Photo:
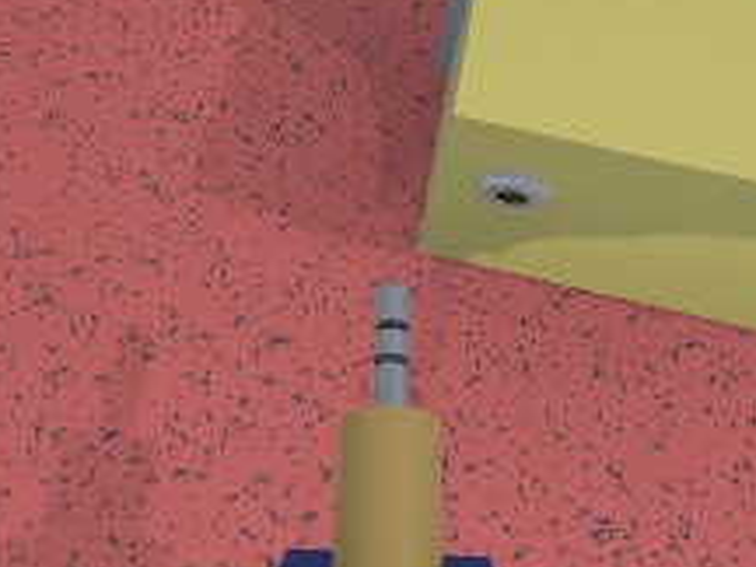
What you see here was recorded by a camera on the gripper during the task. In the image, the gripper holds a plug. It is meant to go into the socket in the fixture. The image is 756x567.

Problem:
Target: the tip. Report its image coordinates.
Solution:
[393, 287]

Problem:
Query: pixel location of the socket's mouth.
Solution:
[511, 197]

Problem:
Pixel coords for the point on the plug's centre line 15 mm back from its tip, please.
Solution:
[390, 433]

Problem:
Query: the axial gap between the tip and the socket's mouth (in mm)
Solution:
18.9

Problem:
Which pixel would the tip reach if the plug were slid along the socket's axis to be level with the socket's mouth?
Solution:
[424, 132]

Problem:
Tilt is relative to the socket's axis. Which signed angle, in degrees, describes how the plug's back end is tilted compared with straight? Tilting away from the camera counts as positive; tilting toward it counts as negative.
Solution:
-5°

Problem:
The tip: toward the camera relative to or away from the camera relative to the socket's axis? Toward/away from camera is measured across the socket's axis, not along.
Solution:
Toward

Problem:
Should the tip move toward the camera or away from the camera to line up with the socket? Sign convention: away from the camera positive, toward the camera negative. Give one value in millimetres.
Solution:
13.6

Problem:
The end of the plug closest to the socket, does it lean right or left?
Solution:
It leans left.

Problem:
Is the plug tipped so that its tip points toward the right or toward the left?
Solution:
Its tip points toward the left.

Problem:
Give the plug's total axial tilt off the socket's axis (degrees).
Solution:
11
